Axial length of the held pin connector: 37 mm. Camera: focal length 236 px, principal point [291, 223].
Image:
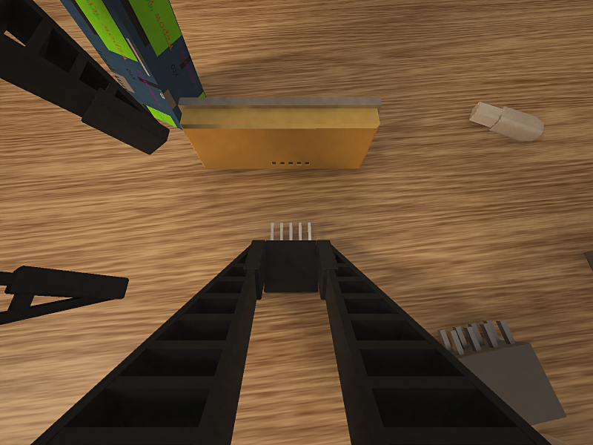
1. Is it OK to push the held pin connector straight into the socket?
Yes. It's lined up and straight, so guide it straight in.
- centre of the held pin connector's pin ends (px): [290, 223]
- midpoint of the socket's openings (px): [290, 163]
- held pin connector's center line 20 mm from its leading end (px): [291, 258]
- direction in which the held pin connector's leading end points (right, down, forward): [-0.01, -0.93, 0.38]
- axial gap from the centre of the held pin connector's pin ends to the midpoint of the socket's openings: 39.5 mm
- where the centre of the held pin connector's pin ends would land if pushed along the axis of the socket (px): [290, 164]
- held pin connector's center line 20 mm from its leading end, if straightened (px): [290, 258]
